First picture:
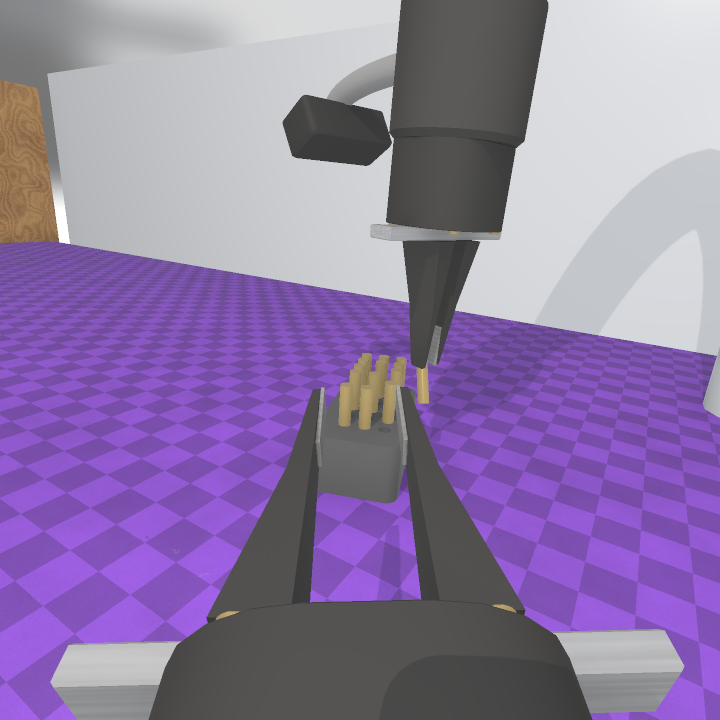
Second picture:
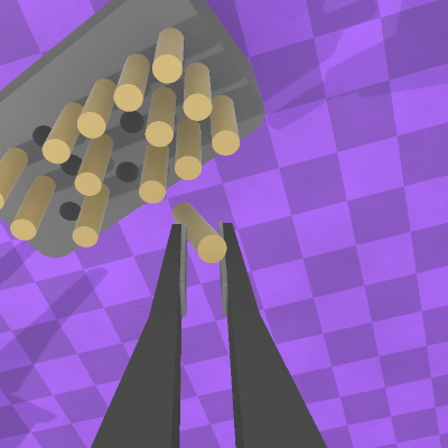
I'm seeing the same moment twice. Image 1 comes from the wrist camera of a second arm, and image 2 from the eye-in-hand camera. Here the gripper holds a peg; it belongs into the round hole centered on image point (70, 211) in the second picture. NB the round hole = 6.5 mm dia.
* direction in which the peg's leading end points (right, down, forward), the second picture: [-0.19, -0.16, 0.97]
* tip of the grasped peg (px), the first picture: (423, 403)
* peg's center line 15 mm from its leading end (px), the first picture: (422, 376)
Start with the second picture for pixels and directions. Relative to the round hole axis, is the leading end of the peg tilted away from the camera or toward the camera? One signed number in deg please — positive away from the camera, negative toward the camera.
22
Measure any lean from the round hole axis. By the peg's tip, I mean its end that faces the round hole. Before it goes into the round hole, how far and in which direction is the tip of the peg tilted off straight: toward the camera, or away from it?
22° away from the camera
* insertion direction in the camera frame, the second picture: [-0.01, -0.50, 0.87]
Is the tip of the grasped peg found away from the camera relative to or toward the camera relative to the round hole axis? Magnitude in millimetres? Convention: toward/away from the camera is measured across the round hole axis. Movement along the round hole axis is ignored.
toward, 10.3 mm
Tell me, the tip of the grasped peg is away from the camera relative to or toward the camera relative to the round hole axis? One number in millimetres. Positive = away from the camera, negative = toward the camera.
-10.3
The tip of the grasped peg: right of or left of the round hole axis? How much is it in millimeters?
right, 31.2 mm
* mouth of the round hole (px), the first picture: (384, 429)
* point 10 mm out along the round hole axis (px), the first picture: (386, 412)
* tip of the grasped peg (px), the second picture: (183, 213)
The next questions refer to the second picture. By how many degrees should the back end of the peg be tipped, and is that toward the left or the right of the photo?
6°, toward the left.
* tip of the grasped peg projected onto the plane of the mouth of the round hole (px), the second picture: (183, 202)
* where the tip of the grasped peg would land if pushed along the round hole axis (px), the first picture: (422, 412)
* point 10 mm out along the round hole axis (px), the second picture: (63, 230)
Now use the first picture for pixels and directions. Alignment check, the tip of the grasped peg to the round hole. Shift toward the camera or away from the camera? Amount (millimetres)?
toward, 26.6 mm
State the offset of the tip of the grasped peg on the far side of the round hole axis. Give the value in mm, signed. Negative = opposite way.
26.6
